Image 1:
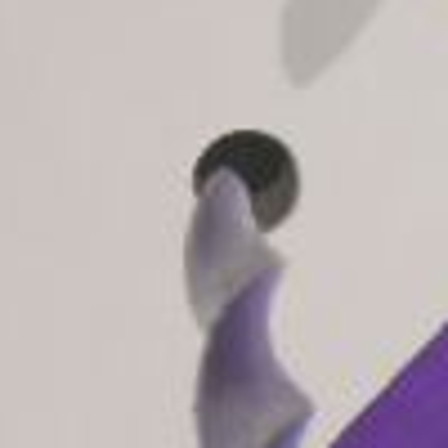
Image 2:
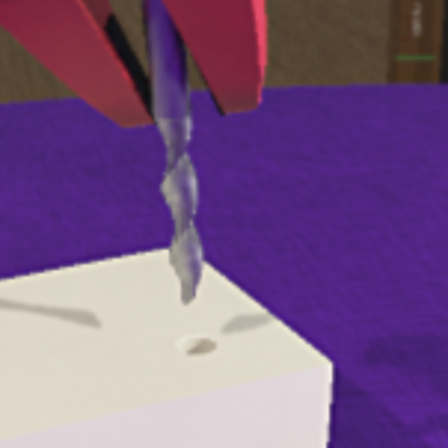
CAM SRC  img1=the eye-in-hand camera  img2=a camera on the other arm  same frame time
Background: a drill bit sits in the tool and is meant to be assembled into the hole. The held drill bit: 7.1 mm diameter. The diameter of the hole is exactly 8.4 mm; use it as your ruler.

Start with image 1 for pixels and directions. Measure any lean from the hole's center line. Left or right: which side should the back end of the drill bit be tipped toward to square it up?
Left
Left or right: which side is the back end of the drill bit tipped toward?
Right
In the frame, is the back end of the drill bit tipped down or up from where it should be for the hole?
down
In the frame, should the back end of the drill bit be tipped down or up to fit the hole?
up
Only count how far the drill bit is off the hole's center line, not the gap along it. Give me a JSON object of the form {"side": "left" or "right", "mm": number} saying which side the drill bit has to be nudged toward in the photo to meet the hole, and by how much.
{"side": "right", "mm": 1}
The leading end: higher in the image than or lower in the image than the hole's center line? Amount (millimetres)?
0 mm
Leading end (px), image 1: x=229, y=211
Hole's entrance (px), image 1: x=245, y=182
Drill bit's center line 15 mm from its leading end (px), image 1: x=242, y=316
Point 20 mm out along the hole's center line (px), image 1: x=252, y=223
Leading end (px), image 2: x=188, y=293
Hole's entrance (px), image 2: x=195, y=345
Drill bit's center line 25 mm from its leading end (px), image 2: x=180, y=200
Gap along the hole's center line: 12 mm
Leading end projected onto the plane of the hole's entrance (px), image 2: x=188, y=344
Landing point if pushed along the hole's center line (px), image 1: x=226, y=188
